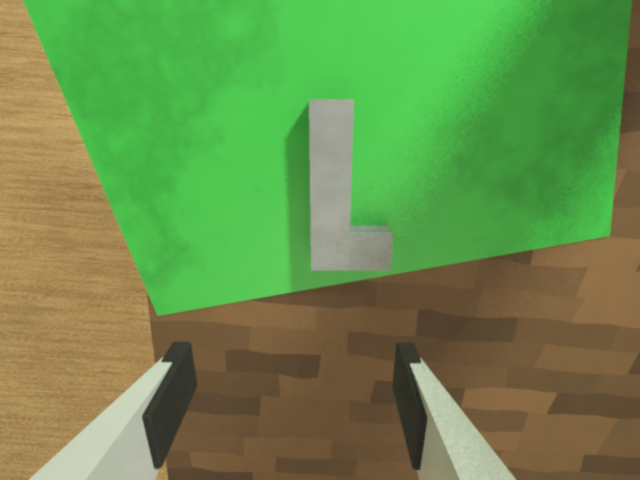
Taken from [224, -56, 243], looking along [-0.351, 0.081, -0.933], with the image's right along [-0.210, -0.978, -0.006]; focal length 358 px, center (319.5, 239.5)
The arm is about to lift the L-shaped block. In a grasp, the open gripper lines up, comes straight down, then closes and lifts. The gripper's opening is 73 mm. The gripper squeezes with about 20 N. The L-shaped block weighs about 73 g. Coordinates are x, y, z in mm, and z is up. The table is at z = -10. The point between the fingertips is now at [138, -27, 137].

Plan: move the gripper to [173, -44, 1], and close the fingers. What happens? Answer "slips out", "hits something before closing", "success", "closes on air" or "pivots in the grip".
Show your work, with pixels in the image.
Open fingertips: [267, 184] and [374, 184]
Their height above the table: 11 mm
Way in: clear.
The fingers overlap it by 9 mm from their tips.
Width at the pads: 27 mm
Once gripped, the pads press on it head-on.
Weight: about 73 g
Center of mass: [338, 201], 13 mm horizontally from the middle of where it's gripped
The pads can hold that.
Answer: success

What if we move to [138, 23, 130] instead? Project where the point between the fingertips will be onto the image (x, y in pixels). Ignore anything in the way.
[172, 373]

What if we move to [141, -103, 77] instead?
[448, 253]
